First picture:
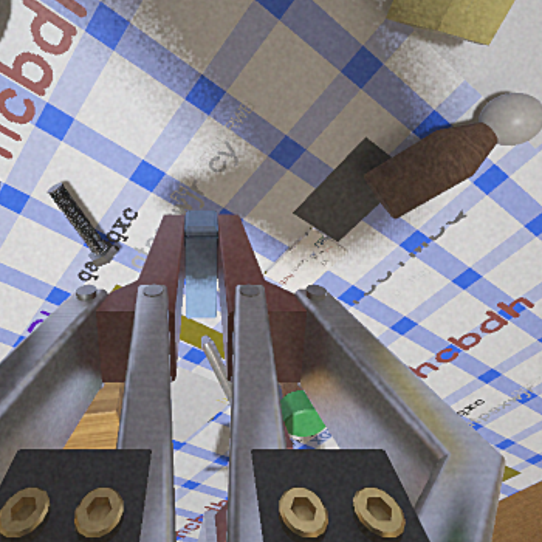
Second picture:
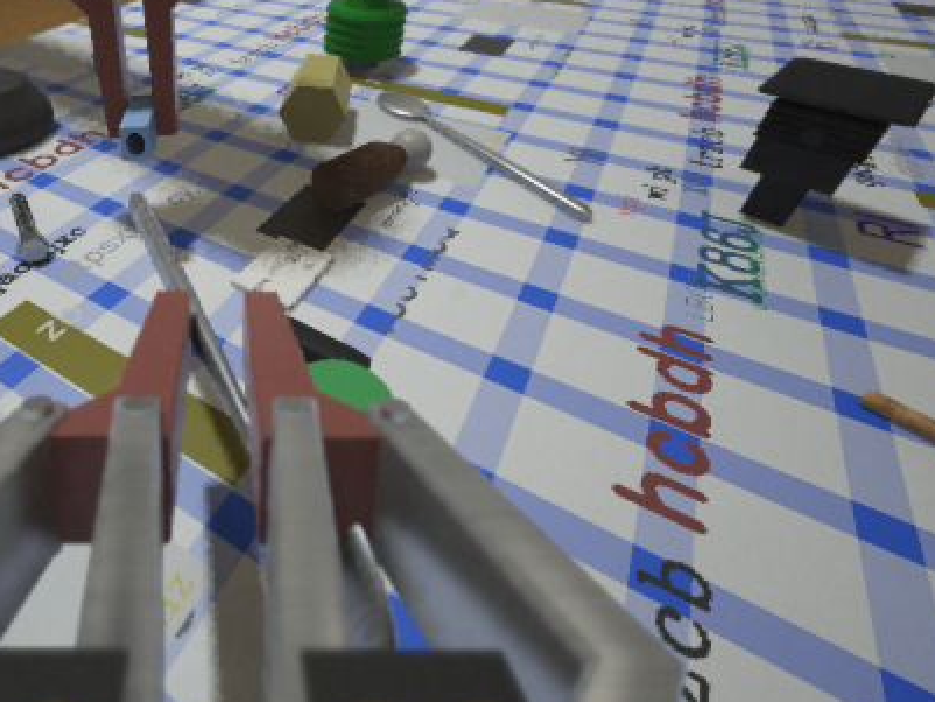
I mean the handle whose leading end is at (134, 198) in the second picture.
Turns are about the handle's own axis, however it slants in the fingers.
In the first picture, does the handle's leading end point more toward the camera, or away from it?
toward
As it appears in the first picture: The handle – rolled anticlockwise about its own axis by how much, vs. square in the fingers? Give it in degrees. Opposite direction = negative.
18
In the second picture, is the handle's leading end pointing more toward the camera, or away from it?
away
